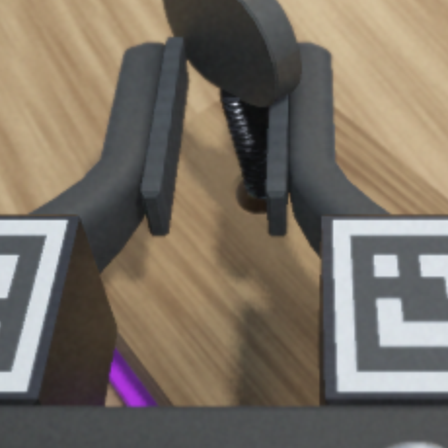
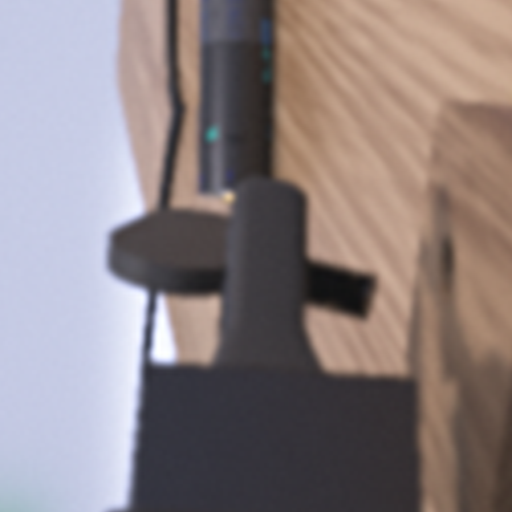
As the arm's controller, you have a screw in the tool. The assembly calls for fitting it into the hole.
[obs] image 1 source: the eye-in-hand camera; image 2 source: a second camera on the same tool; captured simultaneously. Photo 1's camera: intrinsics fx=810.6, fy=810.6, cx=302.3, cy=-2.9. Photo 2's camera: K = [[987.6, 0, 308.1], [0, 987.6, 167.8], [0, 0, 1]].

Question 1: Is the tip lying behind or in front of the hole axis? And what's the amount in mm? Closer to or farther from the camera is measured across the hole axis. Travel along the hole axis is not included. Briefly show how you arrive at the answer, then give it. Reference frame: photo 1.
Photo 1: tip at (268, 185), hole at (260, 190)
Photo 2: tip at (371, 298), hole at (446, 267)
Let g be the gap along the axis, d the offset away from photo 1's camera, and s the offset to the right in photo 1
s ≈ 1.2 mm
In photo 1 it looks 0.5 mm out along the axis: 0.57 g + 0.82 d - 0.01 s = 0.5
In photo 2 it looks 8.1 mm out along the axis: 0.97 g + 0.13 d - 0.18 s = 8.1
Solving: g = 9.4 mm, d = -5.9 mm
=> 5.9 mm in front
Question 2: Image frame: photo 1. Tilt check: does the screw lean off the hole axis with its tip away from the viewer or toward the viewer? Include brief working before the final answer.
If it were straight, the screw would be seen about 35° from end-on
It's seen about 54° from end-on
Its tail end leans 54 - 35 = 19° away from the viewer, so its tip points toward the viewer
=> toward
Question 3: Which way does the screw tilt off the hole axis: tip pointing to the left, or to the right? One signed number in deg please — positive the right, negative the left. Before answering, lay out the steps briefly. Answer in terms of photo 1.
Tip at (268, 185)
20 mm back along its center line: (232, 51)
If it were straight, that would be at (258, 81)
The difference has a component of 24.1 px to the left
At about 8.68 px/mm, that's 24.1 / 8.68 = 2.8 mm
Its tail end leans asin(2.8 / 20) = 8° that way, so its tip points to the right
=> 8
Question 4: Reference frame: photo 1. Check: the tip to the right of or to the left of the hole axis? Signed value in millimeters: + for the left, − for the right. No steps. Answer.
-1.2
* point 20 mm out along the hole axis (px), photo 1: (250, 97)
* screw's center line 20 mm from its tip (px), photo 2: (209, 255)
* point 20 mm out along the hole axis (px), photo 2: (278, 255)
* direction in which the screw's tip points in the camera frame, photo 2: [0.95, 0.22, -0.24]
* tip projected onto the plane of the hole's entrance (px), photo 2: (452, 303)
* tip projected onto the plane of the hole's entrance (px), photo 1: (271, 225)
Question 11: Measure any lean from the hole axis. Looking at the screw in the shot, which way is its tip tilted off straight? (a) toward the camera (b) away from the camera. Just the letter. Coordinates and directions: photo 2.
a
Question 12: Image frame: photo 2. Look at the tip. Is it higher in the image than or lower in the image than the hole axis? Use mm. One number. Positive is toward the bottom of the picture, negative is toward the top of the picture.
4.1
